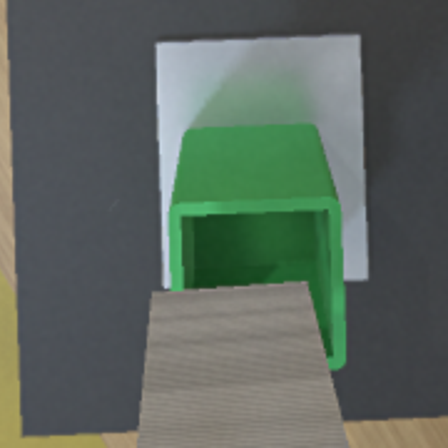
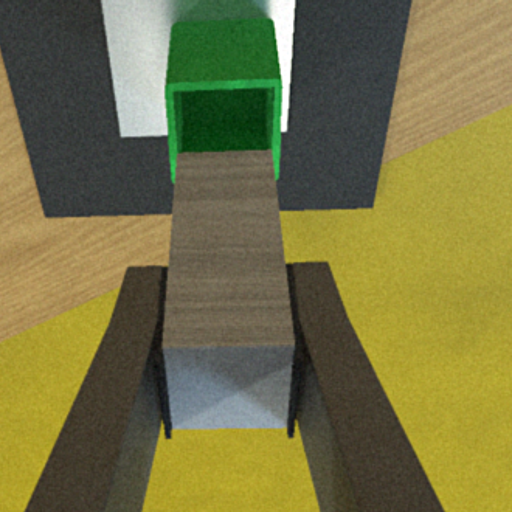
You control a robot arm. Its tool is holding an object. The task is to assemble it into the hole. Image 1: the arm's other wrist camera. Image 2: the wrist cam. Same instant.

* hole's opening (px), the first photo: (257, 286)
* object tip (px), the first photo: (232, 363)
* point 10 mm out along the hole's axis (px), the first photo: (259, 322)
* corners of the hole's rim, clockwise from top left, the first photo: (180, 215), (329, 209), (334, 357), (185, 364)
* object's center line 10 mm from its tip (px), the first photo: (235, 412)
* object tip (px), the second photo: (224, 192)
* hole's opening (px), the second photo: (224, 135)
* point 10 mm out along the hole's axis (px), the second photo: (224, 156)
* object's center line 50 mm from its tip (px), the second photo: (227, 328)
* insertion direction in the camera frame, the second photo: [0.03, -0.76, 0.64]
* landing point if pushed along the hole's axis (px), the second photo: (224, 150)
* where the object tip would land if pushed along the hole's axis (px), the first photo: (232, 287)
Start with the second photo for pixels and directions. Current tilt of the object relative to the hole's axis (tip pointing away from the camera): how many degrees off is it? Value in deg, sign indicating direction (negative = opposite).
+2.9
